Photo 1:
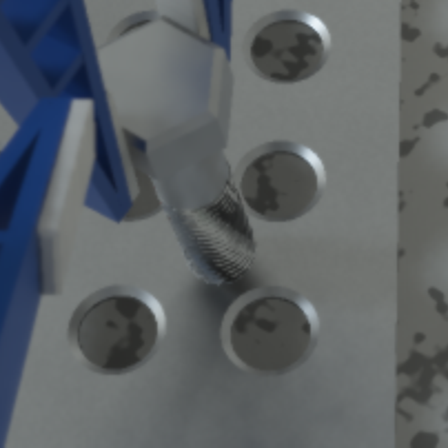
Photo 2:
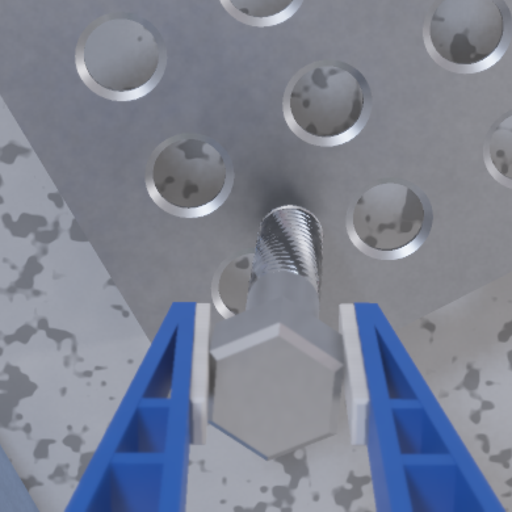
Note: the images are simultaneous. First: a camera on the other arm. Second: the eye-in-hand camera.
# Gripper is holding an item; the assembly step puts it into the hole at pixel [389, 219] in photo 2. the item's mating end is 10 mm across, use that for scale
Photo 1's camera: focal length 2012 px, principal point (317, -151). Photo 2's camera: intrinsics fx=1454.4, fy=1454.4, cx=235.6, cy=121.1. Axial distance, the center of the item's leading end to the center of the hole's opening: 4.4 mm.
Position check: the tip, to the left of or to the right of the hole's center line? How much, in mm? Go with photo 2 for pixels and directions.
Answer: 15 mm left
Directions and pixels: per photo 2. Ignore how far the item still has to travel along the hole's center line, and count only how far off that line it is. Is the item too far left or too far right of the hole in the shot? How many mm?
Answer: Left, 15 mm
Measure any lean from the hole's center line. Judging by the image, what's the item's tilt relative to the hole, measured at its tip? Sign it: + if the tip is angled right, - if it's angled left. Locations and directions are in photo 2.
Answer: 7°
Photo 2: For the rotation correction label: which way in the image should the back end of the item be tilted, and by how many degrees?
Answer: Right, 7°
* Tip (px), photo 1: (221, 251)
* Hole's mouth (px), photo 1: (278, 180)
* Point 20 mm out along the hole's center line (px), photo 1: (268, 103)
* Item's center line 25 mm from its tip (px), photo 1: (191, 175)
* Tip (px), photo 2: (290, 234)
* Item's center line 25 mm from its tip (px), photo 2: (283, 302)
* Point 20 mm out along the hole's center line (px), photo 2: (411, 268)
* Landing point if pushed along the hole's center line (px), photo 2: (288, 224)
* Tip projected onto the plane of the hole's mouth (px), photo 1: (224, 267)
